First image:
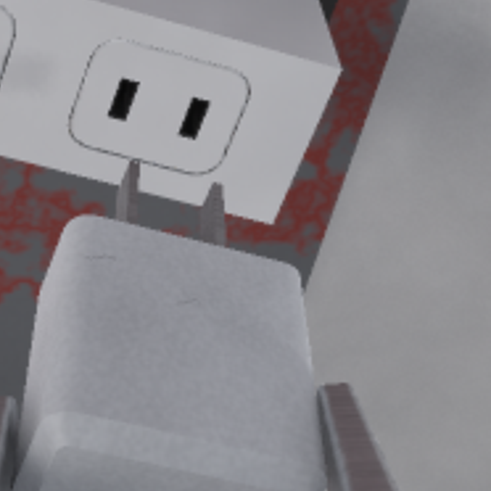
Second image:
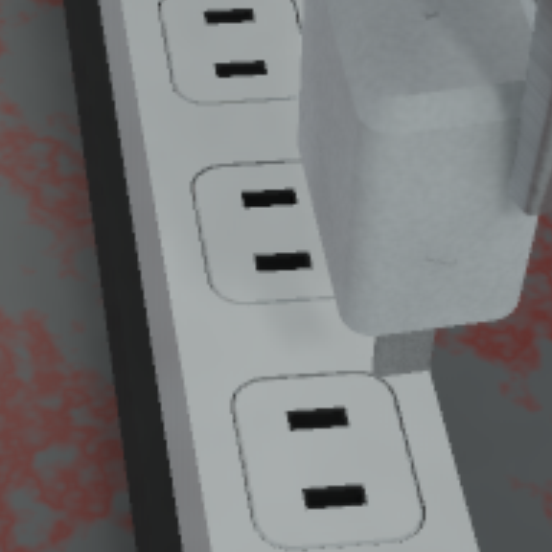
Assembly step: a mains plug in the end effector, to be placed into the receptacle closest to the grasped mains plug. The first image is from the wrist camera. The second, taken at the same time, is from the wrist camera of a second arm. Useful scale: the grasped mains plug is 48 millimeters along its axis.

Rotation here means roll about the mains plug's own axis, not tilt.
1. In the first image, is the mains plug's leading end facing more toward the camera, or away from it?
Away
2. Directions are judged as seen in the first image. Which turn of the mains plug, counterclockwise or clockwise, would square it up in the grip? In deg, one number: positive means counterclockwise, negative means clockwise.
19
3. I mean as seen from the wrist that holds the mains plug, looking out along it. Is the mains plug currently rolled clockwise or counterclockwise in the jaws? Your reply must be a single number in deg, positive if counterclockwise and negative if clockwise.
-19
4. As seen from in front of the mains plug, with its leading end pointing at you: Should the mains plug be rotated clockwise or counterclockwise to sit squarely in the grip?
Clockwise
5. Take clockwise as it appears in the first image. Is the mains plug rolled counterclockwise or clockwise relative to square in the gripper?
Clockwise
